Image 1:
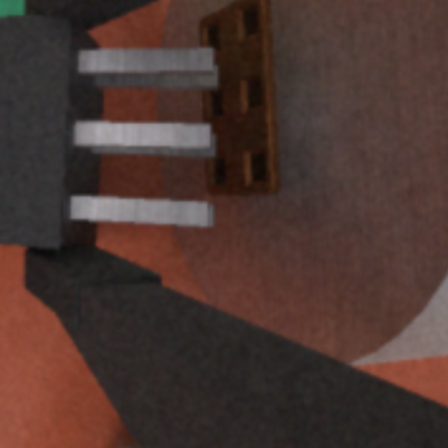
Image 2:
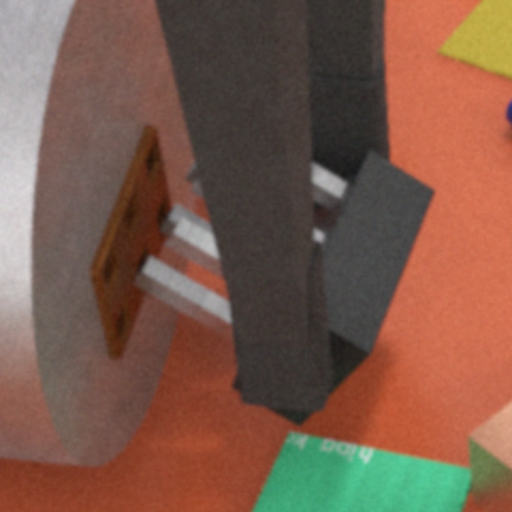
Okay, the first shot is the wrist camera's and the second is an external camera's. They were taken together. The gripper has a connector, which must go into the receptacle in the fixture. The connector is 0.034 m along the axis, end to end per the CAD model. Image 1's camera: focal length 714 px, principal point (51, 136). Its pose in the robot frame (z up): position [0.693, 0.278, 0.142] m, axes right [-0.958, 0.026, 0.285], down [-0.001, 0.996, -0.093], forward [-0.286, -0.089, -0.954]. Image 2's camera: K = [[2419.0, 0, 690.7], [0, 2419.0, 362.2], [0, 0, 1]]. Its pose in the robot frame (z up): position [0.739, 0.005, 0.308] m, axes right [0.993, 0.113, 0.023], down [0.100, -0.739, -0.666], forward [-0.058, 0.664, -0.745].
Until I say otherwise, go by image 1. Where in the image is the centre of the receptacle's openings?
(231, 98)
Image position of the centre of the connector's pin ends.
(213, 142)
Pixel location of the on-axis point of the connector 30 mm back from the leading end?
(38, 137)
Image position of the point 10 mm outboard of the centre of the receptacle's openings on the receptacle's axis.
(178, 97)
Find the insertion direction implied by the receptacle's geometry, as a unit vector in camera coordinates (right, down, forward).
[0.96, 0.00, 0.29]
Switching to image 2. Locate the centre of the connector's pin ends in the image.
(183, 197)
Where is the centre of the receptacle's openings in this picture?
(138, 242)
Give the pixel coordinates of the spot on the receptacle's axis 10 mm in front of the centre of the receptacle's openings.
(201, 248)
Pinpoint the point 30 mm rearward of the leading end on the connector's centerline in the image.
(345, 294)
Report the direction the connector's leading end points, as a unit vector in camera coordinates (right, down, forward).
[-0.81, -0.50, -0.31]
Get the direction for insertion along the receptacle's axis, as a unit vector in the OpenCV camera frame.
[-0.99, -0.10, 0.06]
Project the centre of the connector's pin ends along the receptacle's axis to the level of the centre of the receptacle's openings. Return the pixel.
(148, 194)
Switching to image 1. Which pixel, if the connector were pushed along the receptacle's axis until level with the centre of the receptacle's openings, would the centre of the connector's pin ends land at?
(243, 141)
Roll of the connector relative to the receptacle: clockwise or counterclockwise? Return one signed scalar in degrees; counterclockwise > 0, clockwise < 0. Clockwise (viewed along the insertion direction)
1
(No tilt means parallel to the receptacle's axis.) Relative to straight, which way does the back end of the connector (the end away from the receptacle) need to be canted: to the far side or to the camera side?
Camera side
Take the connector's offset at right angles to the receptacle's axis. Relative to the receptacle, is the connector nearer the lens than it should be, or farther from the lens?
Nearer
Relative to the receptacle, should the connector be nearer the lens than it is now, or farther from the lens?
Farther
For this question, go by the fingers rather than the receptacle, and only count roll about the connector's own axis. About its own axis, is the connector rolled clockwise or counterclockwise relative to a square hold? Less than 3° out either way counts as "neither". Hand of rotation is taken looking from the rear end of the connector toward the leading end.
counterclockwise
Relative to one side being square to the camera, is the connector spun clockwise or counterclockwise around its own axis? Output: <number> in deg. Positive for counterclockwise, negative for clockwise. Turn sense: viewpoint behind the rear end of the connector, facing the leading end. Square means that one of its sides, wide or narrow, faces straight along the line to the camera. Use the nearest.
7
